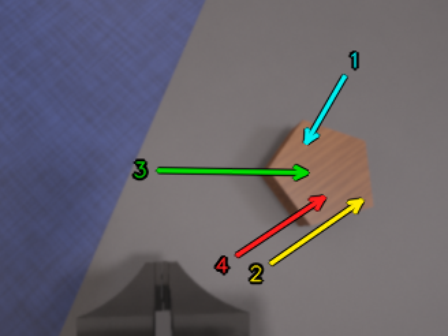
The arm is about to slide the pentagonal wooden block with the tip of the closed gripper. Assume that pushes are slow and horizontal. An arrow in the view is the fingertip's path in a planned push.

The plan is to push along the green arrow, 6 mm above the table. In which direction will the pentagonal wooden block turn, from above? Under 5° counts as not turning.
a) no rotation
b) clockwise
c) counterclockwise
a
